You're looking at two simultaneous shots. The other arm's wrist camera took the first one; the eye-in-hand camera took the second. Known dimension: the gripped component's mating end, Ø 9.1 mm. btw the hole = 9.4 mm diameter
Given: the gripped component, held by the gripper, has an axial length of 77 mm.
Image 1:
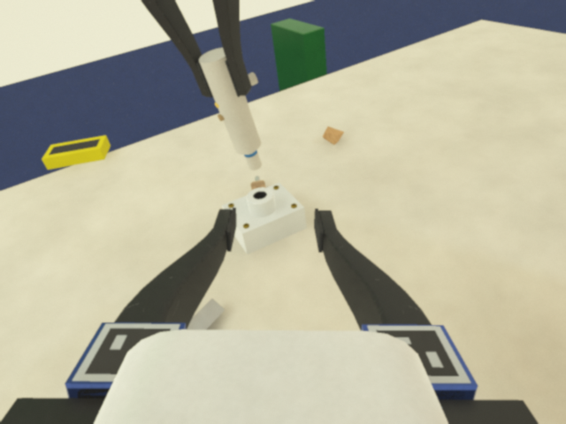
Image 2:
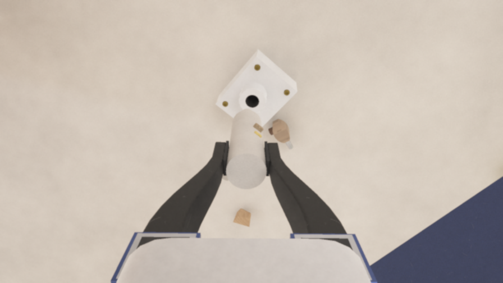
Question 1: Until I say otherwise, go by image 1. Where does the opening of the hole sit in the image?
(260, 195)

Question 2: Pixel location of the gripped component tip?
(255, 166)

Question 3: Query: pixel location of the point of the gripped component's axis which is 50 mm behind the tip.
(230, 99)

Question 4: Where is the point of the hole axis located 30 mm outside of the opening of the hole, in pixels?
(252, 158)

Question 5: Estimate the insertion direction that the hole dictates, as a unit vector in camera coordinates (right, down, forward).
[0.12, 0.78, 0.61]

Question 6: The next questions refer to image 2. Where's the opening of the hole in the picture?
(252, 101)

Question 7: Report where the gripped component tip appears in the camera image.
(247, 115)

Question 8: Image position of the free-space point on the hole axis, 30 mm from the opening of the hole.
(248, 119)

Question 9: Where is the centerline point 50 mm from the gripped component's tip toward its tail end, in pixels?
(246, 146)

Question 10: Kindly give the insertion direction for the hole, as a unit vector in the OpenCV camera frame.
[0.07, -0.51, 0.86]

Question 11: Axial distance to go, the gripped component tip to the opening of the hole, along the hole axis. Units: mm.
25 mm

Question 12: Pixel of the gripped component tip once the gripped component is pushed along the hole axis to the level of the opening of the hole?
(250, 99)

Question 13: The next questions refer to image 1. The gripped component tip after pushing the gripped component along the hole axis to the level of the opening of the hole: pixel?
(261, 196)

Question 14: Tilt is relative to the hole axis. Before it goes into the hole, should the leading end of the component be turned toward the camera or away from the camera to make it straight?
toward

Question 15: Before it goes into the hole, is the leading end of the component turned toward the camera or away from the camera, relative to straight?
away

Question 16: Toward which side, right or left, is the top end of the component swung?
left

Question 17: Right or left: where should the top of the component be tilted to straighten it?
right

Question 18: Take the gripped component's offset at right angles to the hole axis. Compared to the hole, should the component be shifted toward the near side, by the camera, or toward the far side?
Toward the far side, 2 mm.

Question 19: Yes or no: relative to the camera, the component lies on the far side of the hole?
No

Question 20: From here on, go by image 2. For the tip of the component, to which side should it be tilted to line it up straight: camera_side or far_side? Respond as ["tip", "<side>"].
["tip", "camera_side"]

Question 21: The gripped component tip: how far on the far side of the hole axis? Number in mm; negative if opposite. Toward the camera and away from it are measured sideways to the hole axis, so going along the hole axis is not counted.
-1
